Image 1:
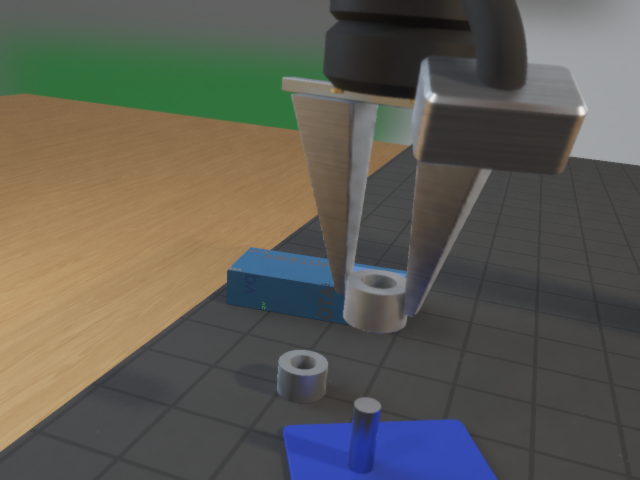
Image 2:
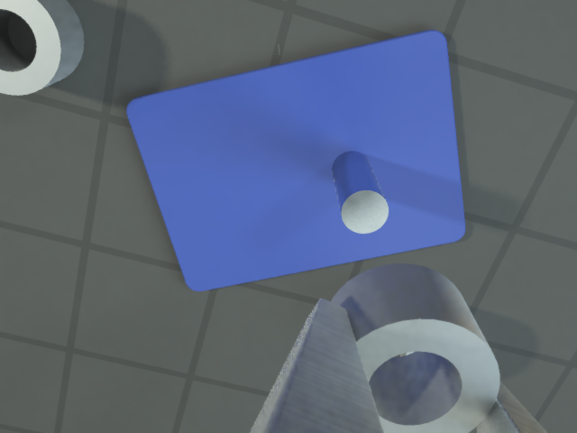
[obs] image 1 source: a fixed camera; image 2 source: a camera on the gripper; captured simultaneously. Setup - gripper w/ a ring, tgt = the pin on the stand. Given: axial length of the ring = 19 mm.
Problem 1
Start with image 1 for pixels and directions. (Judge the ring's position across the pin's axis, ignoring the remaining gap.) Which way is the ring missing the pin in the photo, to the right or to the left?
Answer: It's missing it to the left.
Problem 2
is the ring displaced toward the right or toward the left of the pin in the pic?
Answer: toward the left
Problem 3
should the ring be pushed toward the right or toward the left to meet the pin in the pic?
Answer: toward the right
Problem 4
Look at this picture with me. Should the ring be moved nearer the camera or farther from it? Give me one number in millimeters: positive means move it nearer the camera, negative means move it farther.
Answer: +7 mm
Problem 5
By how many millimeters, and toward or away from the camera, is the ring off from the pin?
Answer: 7 mm away from the camera.
